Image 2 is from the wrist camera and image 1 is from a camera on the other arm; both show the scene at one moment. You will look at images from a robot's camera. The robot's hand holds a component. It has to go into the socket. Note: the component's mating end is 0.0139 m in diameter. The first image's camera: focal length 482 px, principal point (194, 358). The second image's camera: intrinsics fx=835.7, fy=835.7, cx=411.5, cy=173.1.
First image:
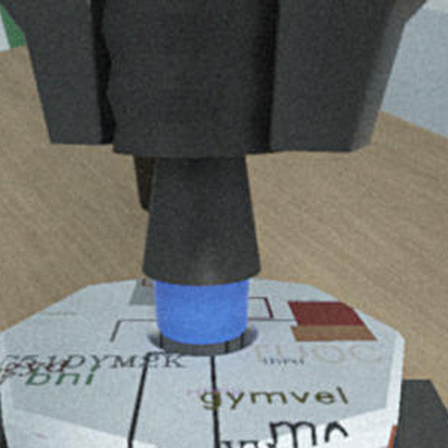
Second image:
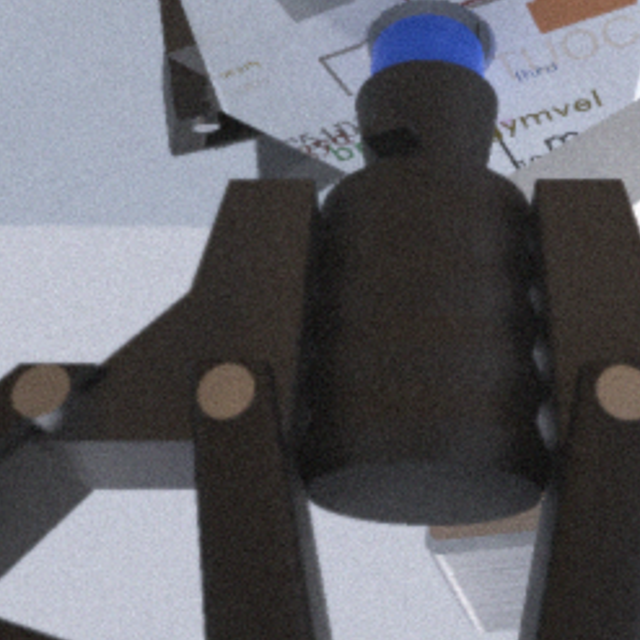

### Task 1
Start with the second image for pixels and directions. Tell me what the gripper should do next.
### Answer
It's lined up and straight, so slide it straight in.
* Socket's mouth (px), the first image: (201, 331)
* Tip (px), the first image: (201, 325)
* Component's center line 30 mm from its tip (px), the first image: (200, 102)
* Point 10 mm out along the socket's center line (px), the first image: (202, 267)
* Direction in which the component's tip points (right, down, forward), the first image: [0.01, 0.89, 0.46]
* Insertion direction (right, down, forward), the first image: [0.01, 0.89, 0.46]
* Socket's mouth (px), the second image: (428, 49)
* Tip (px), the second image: (427, 53)
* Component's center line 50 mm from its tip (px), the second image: (423, 454)
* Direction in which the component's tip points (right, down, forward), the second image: [0.02, -0.81, 0.58]
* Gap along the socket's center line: 0.9 mm
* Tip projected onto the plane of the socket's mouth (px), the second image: (427, 47)
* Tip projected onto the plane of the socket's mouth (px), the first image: (201, 330)
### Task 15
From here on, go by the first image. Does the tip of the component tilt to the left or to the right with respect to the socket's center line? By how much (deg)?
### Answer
Right, 0.5 degrees
